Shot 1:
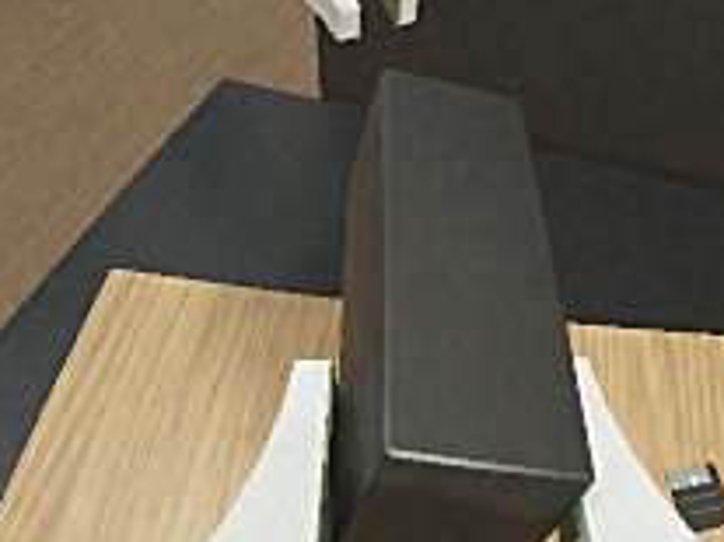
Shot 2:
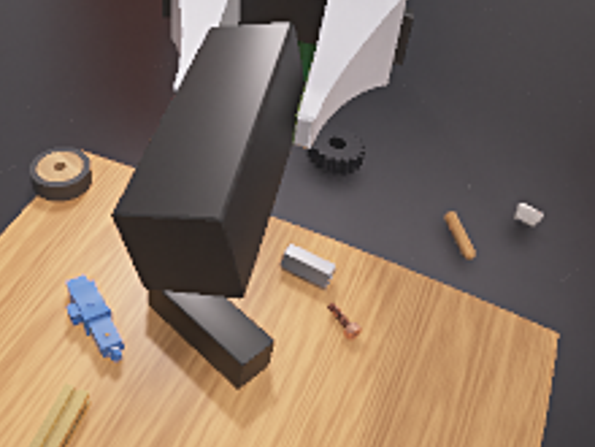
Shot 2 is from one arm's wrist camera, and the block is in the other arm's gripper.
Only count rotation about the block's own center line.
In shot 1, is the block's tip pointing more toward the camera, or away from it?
away

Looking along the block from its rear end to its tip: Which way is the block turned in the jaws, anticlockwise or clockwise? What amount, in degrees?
15 degrees clockwise

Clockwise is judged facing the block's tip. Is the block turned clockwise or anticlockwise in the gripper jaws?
anticlockwise
